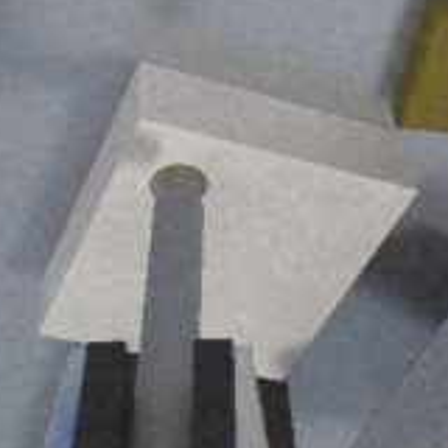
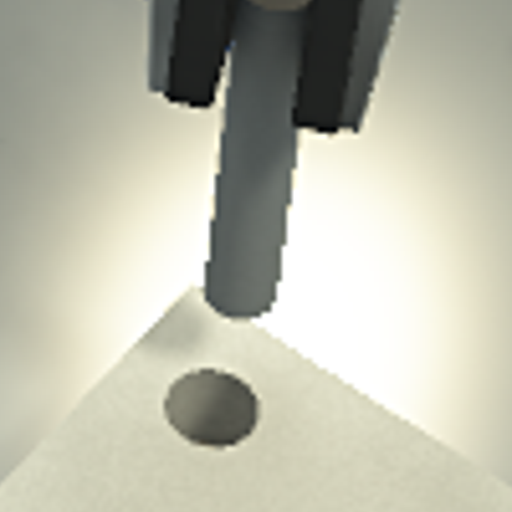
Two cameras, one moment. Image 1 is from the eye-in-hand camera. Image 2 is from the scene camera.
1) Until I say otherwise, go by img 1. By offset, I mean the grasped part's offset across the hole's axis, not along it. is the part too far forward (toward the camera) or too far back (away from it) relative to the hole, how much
too far forward, 7 mm
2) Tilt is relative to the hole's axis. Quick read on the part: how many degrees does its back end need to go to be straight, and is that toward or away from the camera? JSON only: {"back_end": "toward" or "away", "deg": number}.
{"back_end": "away", "deg": 5}
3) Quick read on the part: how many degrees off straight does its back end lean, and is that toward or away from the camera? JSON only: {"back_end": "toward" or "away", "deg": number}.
{"back_end": "toward", "deg": 5}
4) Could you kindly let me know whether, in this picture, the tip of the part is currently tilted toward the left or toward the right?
The tip is tilted toward the right.
